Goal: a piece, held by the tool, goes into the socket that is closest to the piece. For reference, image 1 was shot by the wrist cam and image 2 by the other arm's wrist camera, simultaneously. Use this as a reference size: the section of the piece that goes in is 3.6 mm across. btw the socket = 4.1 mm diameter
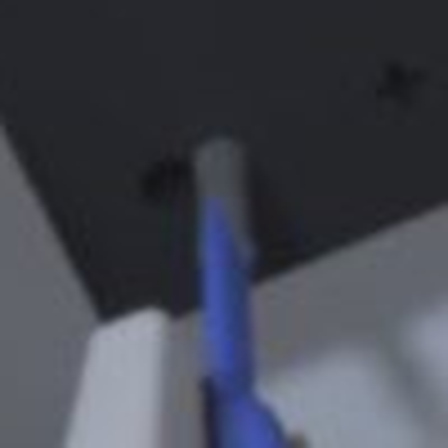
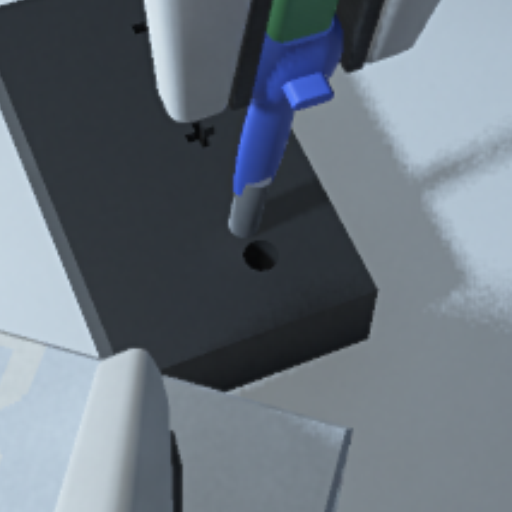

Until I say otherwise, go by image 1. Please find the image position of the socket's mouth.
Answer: (168, 184)

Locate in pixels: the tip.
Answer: (222, 159)

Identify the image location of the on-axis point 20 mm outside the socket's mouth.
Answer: (189, 332)

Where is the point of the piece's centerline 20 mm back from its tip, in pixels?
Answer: (229, 327)

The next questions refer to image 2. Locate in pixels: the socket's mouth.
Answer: (261, 255)

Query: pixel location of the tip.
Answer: (243, 224)

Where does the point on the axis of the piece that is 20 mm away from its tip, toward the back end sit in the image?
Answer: (265, 135)

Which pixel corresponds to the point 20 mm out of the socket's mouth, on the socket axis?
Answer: (268, 157)

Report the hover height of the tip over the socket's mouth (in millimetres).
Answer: 0

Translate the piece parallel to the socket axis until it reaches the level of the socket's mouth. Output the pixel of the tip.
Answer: (243, 226)

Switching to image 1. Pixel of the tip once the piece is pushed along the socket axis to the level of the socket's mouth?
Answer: (222, 156)

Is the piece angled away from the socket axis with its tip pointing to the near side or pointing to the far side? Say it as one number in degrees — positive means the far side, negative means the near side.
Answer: -4

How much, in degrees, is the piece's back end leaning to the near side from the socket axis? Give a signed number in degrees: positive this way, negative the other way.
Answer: -4

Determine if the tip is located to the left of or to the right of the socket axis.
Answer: Right

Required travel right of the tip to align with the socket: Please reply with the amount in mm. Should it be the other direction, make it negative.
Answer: -4

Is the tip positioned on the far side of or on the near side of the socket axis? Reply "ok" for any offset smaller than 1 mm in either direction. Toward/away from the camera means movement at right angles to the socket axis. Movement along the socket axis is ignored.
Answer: Near side

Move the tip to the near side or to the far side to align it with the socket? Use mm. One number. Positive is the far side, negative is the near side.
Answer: 1
